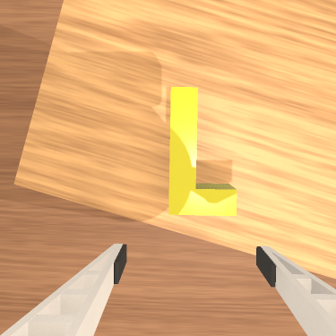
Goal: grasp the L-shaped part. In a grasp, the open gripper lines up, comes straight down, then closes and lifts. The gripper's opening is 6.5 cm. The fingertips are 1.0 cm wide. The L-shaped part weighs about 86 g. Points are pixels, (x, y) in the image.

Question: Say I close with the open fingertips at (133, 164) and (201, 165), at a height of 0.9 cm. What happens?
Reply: It's held firmly, and lifts cleanly.
